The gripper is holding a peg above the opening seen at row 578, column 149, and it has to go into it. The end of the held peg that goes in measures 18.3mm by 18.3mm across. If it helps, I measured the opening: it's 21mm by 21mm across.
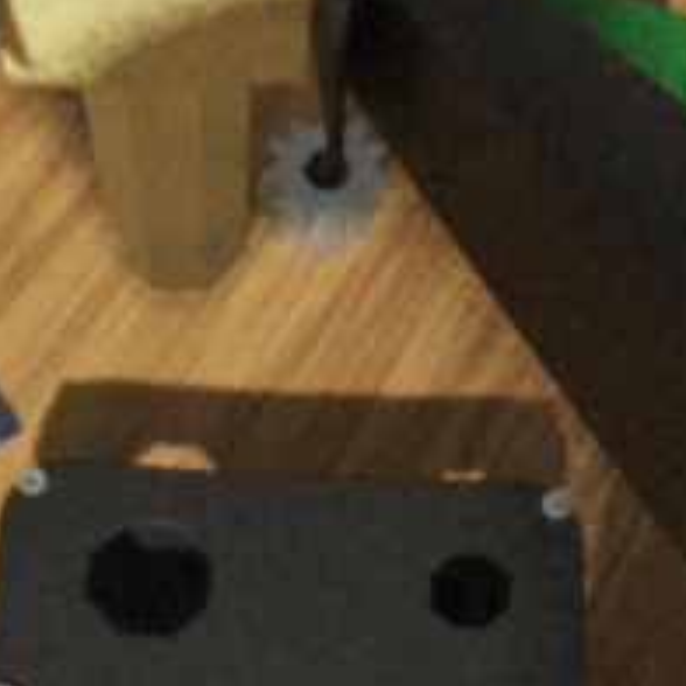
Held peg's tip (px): (179, 232)
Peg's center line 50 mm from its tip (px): (165, 65)
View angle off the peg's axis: 22 deg

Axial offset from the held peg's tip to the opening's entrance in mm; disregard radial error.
Can't tell exactly when looking along the axis: roughly 63 to 90 mm. A look from the side would help.
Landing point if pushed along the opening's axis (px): (185, 359)
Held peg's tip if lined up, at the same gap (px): (129, 529)

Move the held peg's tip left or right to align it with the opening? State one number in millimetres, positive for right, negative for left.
-6.2

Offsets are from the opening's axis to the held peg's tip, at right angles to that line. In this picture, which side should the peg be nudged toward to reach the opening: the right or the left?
It should be nudged toward the left.

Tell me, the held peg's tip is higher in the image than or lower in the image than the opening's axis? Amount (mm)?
Higher, 43.7 mm

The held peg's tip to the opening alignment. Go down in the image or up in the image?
Down

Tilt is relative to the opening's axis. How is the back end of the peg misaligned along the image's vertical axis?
Tilted up
